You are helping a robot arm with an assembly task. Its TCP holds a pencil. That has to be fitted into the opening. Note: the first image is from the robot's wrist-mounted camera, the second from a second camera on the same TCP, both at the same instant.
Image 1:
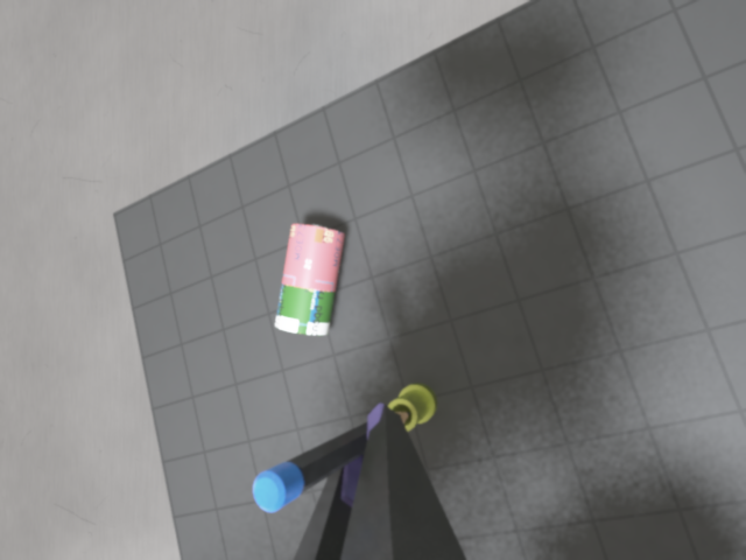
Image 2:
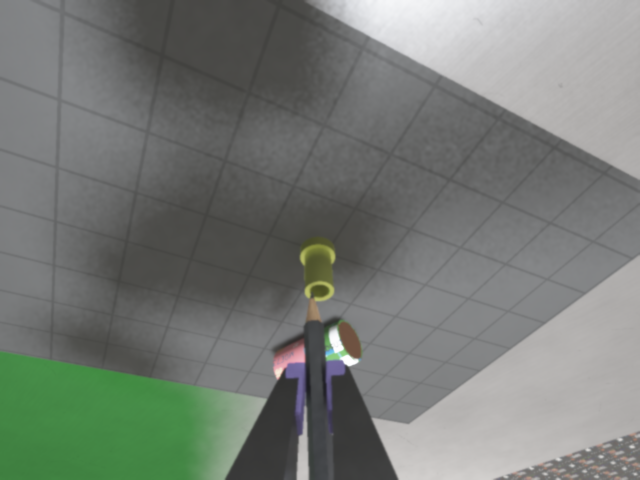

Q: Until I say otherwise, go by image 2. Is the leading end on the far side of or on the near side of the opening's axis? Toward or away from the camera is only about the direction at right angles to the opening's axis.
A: near side

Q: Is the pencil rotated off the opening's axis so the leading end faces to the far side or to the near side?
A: near side

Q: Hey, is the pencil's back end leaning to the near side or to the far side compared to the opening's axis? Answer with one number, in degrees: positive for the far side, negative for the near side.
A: 4

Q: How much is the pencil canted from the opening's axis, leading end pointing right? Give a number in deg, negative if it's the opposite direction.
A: -1

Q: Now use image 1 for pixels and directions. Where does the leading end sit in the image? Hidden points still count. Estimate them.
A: (408, 413)

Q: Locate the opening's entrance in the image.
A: (401, 415)

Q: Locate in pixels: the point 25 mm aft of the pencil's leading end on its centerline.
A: (384, 426)

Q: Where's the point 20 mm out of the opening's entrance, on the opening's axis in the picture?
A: (385, 427)

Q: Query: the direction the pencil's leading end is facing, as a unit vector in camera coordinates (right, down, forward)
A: [0.41, 0.08, 0.91]

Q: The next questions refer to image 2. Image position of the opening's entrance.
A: (319, 291)

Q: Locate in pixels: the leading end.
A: (311, 292)

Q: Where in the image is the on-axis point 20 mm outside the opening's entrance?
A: (321, 328)

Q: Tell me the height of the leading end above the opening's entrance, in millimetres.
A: 1.4 mm

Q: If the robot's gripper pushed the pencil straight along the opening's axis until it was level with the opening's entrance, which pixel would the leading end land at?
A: (311, 289)

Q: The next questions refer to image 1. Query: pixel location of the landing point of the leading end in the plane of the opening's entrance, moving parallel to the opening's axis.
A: (409, 412)

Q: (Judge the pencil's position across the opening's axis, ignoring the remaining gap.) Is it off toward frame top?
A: Yes

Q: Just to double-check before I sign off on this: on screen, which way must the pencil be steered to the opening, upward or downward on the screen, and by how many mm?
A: Downward, 1.4 mm
